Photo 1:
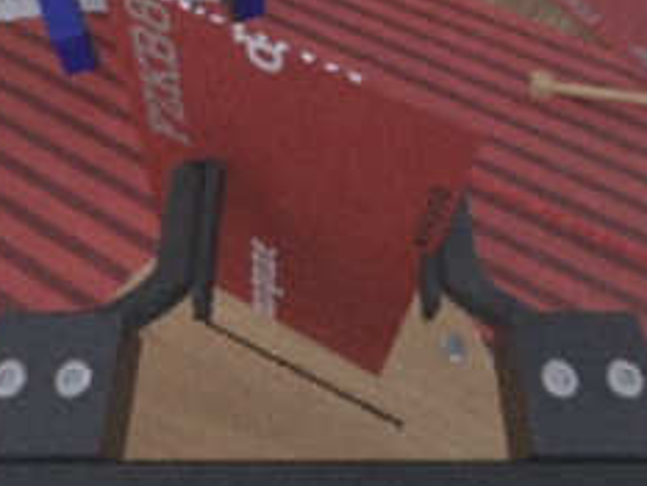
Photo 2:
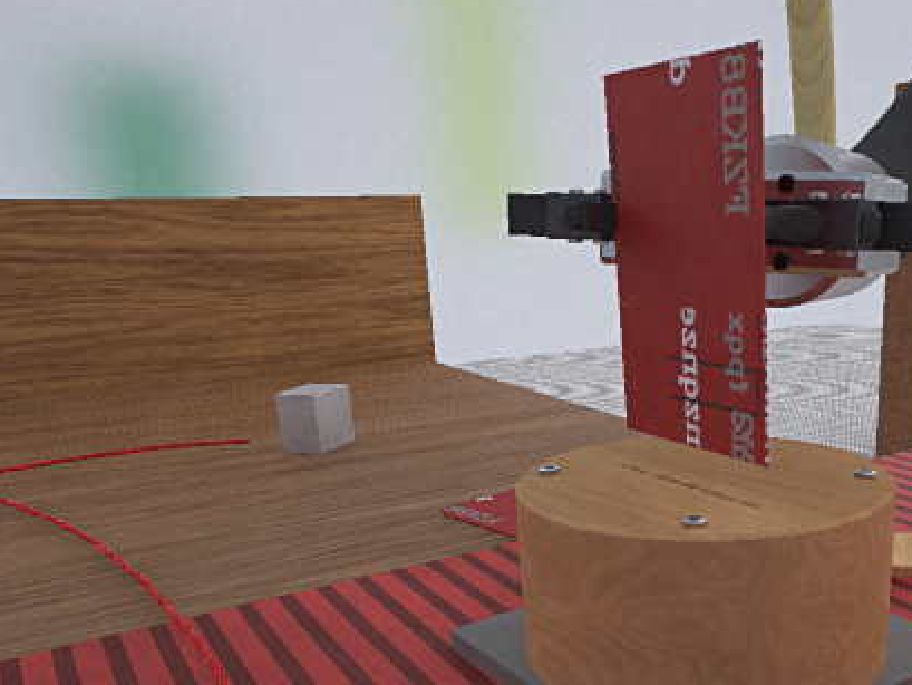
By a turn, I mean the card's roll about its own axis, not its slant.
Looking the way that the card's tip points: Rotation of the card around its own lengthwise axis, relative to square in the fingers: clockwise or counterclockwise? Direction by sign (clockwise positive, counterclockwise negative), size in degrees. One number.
28
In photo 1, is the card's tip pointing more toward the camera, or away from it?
Away
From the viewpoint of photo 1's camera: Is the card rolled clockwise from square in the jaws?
Yes
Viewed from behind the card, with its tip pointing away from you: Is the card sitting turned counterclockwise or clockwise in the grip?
Clockwise
